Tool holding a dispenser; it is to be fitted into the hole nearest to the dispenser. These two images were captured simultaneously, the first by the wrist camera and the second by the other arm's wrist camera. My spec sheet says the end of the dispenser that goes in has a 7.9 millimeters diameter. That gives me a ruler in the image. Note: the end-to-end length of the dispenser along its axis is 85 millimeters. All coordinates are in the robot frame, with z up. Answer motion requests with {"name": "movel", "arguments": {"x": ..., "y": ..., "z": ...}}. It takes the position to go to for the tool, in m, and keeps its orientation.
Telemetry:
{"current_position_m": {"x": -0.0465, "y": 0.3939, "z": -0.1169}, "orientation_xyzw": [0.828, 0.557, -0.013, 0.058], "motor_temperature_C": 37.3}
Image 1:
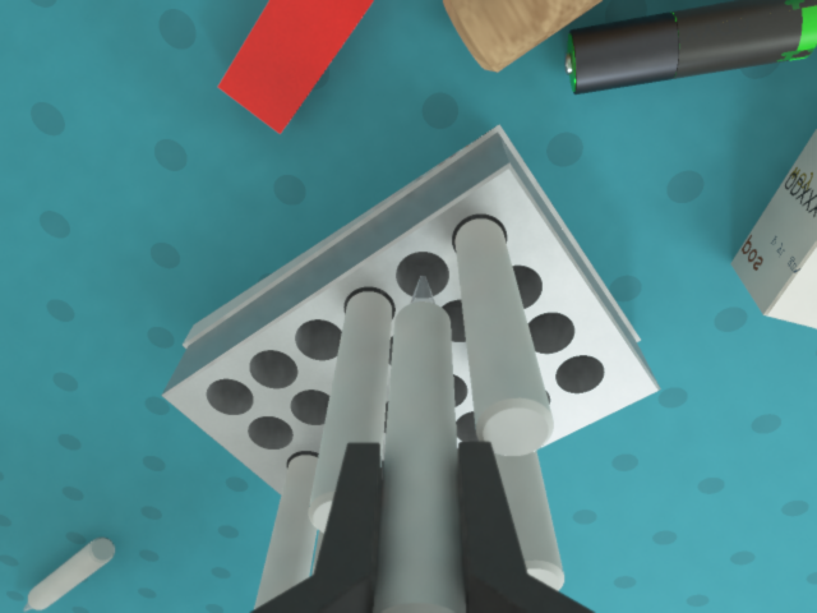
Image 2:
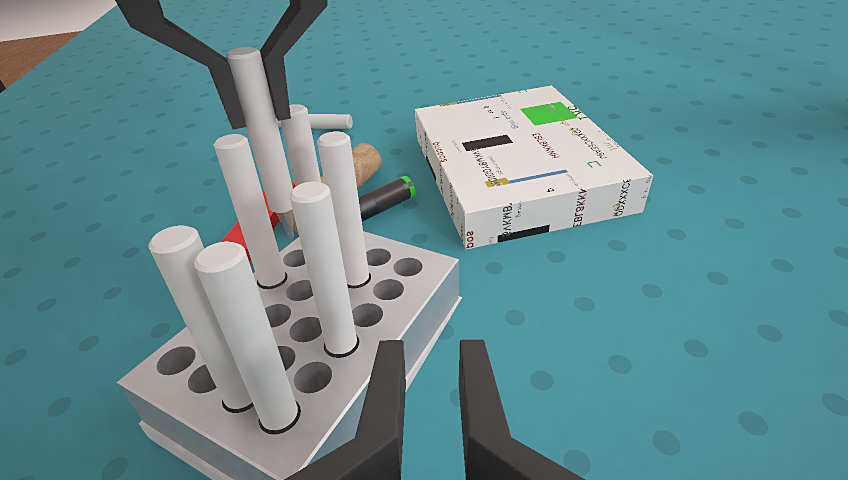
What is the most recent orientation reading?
[0.828, 0.557, -0.013, 0.058]
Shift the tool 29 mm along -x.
{"name": "movel", "arguments": {"x": -0.0755, "y": 0.3939, "z": -0.1169}}
